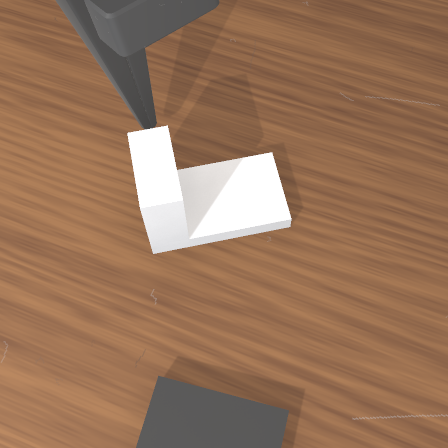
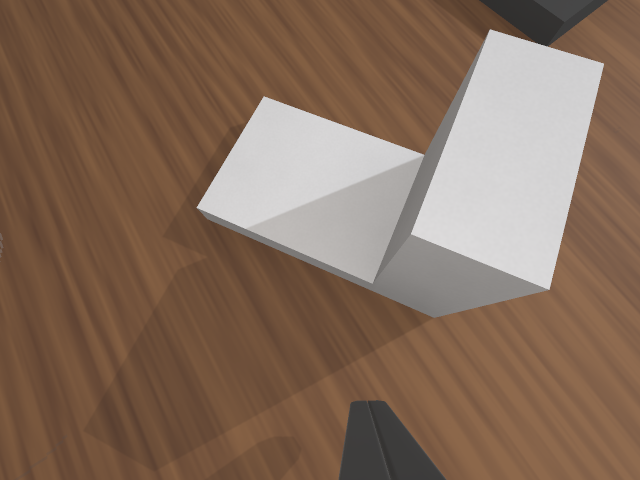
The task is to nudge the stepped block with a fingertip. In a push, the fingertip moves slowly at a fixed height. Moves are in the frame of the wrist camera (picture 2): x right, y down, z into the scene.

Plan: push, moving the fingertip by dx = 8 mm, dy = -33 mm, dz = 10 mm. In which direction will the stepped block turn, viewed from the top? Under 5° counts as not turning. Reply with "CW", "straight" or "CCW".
straight
